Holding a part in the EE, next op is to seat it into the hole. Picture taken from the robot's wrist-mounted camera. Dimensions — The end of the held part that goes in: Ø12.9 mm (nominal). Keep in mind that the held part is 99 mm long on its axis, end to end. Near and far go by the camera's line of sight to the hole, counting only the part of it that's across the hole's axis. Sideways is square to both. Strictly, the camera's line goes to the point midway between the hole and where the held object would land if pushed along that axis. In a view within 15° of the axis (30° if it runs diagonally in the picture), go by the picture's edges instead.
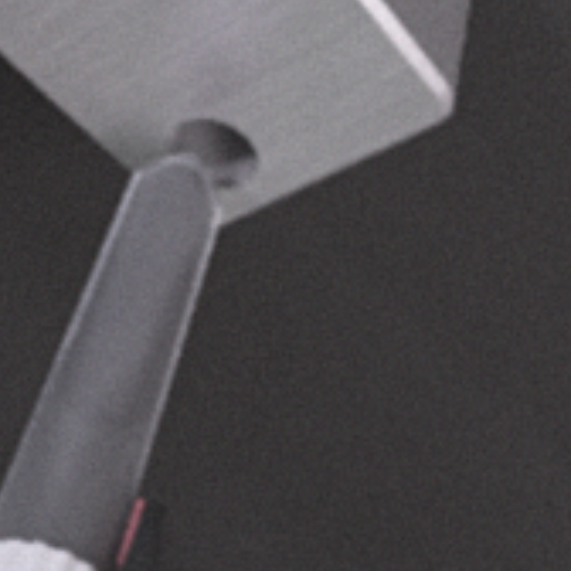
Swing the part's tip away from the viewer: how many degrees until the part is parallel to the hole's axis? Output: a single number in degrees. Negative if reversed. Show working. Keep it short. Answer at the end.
If it were straight, the part would be seen about 45° from end-on
It's seen about 31° from end-on
Its back end leans 45 - 31 = 14° toward the viewer, so its tip points away from the viewer
Answer: -14
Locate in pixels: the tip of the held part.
(189, 162)
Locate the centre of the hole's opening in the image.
(213, 154)
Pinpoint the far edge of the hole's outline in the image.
(203, 185)
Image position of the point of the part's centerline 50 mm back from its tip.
(114, 370)
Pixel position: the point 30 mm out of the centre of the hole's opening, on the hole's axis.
(168, 308)
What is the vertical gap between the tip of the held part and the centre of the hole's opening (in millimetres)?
2.0 mm
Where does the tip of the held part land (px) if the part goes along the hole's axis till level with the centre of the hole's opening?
(192, 152)
